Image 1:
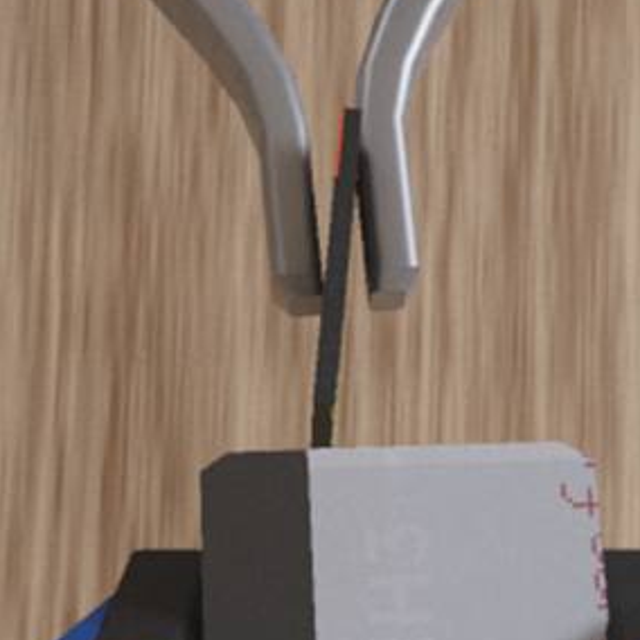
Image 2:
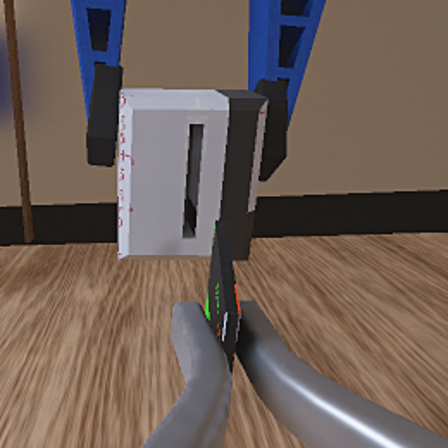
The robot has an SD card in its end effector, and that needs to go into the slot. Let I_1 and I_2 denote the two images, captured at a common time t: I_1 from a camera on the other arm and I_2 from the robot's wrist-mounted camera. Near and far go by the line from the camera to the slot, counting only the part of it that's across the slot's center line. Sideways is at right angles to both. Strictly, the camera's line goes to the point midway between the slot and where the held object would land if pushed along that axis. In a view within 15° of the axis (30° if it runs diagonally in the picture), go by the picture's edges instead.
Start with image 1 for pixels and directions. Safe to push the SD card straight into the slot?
No. Swing the SD card's tail end 7° left and 6° toward the camera, pivoting on its leading end. Move the SD card 5 mm right and 16 mm toward the camera. Then slide it straight in.
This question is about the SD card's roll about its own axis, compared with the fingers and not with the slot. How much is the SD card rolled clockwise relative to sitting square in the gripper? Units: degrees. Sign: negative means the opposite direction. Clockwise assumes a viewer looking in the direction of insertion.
-1
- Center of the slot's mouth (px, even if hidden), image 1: [377, 500]
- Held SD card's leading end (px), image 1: [320, 455]
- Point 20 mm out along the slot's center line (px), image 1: [366, 285]
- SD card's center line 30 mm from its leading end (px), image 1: [345, 193]
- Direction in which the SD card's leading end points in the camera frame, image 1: [-0.07, 0.95, -0.31]
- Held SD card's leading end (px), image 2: [214, 273]
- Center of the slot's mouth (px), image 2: [192, 183]
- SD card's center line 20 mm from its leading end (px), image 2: [220, 331]
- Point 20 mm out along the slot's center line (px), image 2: [209, 214]
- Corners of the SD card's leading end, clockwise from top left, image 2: [215, 219], [226, 220], [214, 321], [204, 321]
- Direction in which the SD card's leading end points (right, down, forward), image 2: [0.14, -0.45, 0.88]
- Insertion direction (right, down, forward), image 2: [0.00, -0.37, 0.93]
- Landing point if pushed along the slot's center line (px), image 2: [206, 255]
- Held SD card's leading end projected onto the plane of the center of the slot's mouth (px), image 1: [324, 547]
